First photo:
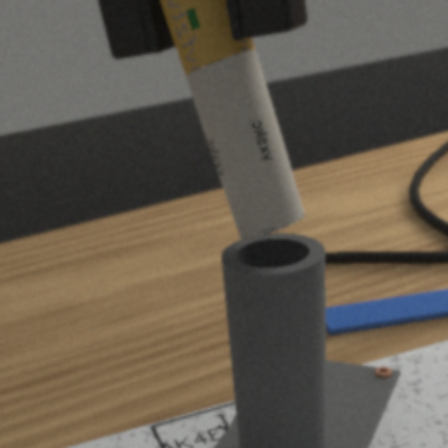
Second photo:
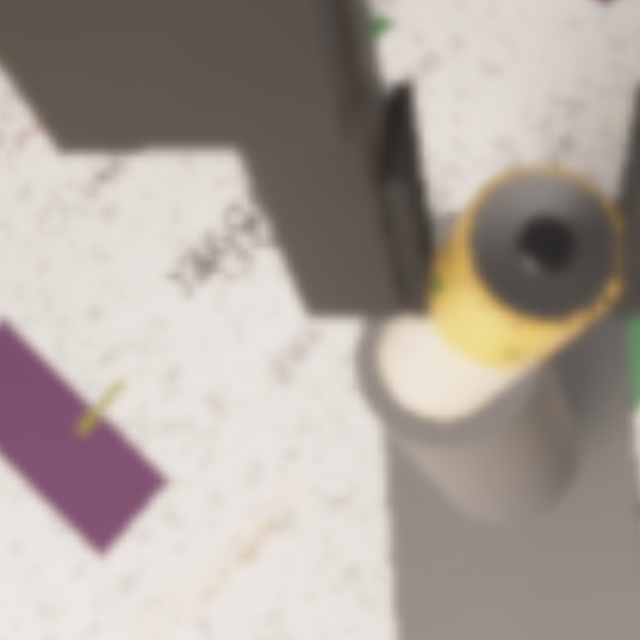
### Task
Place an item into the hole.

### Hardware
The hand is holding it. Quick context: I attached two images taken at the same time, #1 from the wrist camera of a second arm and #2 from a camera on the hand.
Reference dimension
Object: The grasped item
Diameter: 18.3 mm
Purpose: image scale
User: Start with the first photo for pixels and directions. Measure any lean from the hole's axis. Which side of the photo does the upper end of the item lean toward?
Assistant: The left.

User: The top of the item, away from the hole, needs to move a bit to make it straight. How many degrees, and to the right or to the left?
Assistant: 15° to the right

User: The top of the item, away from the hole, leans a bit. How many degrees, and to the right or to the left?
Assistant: 15° to the left

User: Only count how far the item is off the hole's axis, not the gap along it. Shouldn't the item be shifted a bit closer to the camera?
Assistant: Yes

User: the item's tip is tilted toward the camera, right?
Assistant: yes
